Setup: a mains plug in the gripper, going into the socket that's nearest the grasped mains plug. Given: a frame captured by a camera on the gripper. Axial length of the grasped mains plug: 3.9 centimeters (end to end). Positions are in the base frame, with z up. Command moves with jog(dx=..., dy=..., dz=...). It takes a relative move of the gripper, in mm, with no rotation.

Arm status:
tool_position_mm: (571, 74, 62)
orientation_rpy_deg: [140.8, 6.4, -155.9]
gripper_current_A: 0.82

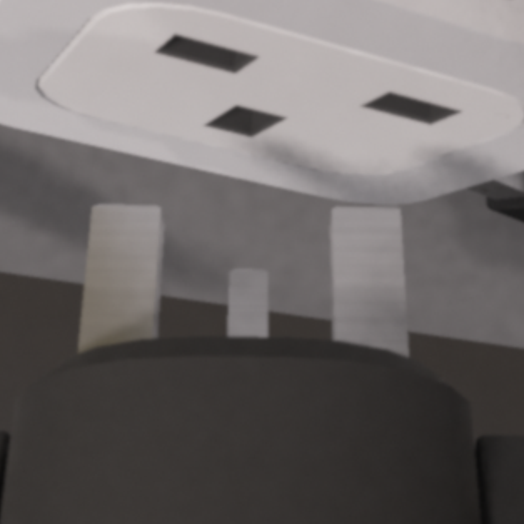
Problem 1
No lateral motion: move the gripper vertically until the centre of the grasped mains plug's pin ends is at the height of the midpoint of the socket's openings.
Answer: jog(dx=0, dy=0, dz=-15)
